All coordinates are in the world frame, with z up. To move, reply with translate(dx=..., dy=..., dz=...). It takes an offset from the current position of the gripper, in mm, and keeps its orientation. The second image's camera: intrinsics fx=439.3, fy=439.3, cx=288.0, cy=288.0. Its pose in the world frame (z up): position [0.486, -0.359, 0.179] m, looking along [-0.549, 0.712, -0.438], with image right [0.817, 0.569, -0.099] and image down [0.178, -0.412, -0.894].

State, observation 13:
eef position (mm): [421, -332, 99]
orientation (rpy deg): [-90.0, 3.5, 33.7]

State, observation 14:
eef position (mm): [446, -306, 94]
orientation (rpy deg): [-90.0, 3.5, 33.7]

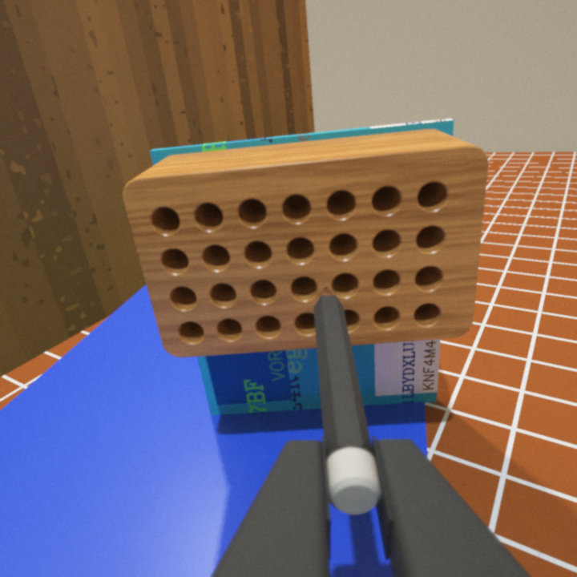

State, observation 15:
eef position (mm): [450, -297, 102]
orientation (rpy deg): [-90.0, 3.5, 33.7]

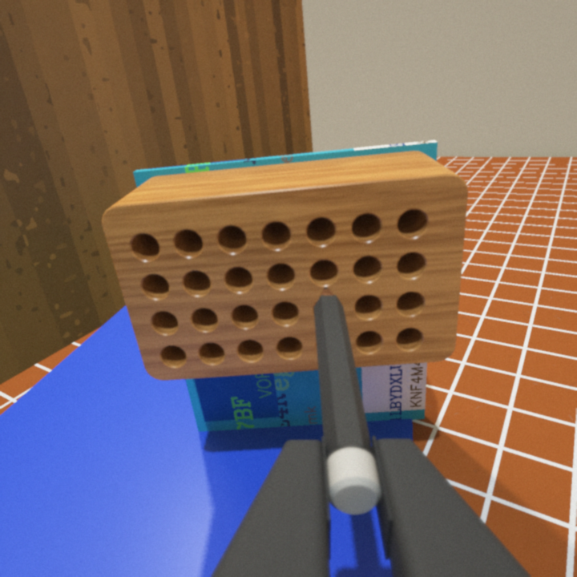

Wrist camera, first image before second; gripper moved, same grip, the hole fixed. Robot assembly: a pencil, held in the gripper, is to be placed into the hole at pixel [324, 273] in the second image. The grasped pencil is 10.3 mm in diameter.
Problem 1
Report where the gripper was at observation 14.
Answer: [446, -306, 94]
